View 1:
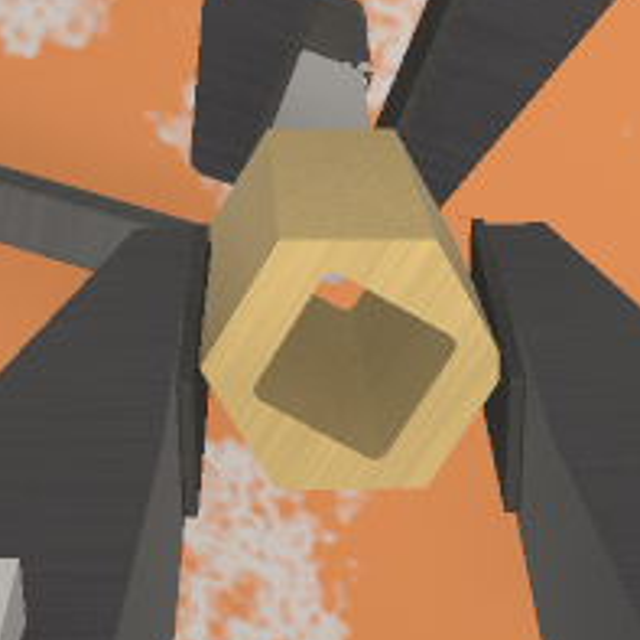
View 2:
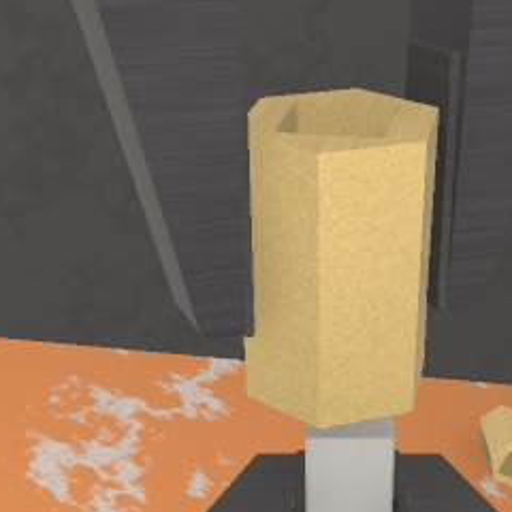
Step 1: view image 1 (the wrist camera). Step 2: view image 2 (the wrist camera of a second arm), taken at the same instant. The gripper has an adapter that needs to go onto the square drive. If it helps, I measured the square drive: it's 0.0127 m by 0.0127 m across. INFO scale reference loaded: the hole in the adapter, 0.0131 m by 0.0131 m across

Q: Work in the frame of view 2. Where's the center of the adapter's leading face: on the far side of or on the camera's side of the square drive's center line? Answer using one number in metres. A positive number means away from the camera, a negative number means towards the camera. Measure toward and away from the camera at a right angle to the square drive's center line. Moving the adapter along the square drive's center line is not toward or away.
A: -0.002

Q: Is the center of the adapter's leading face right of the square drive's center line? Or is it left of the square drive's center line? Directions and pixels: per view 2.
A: Left

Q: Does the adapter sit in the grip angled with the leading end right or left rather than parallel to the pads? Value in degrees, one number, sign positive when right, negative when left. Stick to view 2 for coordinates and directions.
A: 2.3

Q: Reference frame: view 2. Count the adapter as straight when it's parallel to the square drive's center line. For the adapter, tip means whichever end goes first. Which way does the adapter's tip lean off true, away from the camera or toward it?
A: Away

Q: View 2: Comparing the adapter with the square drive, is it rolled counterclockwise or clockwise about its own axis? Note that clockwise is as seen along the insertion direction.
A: Clockwise

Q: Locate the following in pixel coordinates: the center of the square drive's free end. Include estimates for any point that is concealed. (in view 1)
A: (305, 219)

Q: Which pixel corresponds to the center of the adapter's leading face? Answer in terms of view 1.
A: (328, 233)

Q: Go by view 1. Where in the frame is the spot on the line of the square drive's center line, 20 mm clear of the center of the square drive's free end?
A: (307, 300)

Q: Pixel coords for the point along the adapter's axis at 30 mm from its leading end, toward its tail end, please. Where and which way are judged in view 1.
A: (349, 340)

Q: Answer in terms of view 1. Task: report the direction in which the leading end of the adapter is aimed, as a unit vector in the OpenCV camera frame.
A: [-0.05, -0.33, 0.94]

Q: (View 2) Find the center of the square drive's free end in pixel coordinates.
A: (349, 418)

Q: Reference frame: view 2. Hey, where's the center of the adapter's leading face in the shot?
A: (337, 381)

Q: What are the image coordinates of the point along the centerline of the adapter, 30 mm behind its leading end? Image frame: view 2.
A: (338, 170)

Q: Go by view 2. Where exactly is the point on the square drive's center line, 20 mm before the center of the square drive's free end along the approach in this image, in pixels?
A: (350, 285)

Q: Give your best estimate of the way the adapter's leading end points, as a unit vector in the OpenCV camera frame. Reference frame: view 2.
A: [0.00, 0.81, 0.58]

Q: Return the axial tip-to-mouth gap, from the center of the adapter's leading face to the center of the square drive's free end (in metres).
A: 0.007 m

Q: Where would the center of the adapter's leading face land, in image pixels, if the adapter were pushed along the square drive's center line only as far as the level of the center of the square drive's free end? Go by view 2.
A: (336, 424)

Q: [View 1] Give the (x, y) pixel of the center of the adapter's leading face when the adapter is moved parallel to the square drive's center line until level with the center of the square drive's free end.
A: (327, 208)
